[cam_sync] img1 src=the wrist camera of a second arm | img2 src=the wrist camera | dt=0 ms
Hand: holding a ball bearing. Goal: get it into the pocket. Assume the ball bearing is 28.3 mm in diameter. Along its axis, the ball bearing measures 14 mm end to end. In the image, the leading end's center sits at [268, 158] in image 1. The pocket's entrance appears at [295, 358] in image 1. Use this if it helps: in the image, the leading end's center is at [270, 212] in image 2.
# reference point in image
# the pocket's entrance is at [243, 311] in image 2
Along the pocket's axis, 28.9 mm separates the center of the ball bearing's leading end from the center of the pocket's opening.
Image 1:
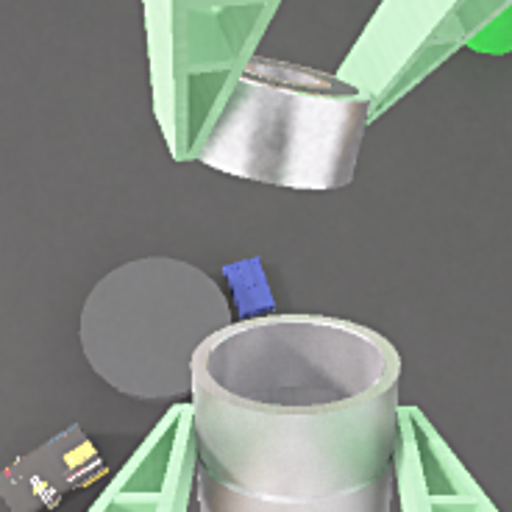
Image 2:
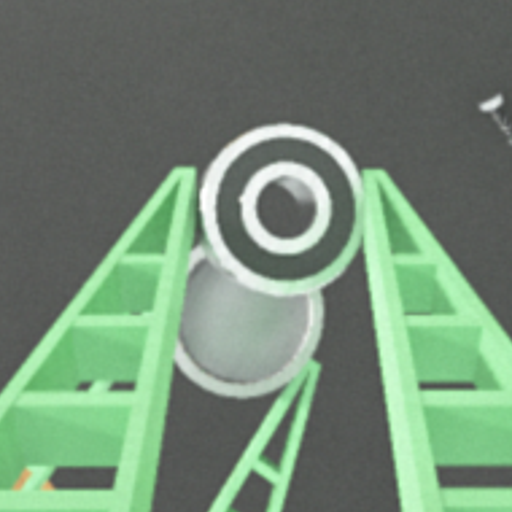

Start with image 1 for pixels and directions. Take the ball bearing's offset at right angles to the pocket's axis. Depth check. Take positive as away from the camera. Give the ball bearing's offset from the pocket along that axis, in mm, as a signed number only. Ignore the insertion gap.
+16
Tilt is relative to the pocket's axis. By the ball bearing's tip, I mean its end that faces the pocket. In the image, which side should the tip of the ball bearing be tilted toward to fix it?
Right
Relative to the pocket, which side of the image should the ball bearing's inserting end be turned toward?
Right
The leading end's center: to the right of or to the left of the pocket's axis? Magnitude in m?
0.004 m left
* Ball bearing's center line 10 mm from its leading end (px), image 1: [280, 98]
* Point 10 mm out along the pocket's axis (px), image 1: [296, 303]
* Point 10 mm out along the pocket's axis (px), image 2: [243, 309]
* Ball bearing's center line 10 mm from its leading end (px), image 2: [282, 208]
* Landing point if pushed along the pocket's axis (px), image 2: [267, 235]
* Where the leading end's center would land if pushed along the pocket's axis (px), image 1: [270, 316]
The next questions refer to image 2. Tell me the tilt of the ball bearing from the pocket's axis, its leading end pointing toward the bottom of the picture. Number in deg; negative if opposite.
-7
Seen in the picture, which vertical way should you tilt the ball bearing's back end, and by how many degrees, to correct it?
Up, 7°
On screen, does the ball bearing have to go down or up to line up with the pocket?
Down
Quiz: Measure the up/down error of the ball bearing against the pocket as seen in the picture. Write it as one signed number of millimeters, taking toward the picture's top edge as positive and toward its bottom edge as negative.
+16 mm
